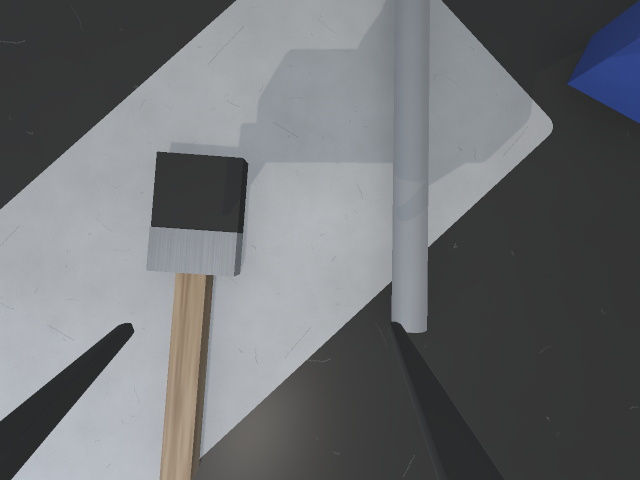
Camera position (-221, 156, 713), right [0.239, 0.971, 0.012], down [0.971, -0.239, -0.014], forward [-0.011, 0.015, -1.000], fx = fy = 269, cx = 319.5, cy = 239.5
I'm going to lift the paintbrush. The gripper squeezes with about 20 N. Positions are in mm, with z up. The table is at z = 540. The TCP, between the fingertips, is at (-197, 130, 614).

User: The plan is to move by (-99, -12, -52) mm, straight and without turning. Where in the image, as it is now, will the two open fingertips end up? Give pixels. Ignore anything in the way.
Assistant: (135, 130) and (301, 131)

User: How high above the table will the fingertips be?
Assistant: 22 mm

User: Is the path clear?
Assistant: Yes.

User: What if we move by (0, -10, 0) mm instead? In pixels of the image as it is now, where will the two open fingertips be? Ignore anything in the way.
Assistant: (105, 334) and (362, 333)

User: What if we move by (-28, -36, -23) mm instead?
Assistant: (73, 270) and (282, 270)

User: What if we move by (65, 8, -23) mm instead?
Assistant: (220, 448) and (428, 446)
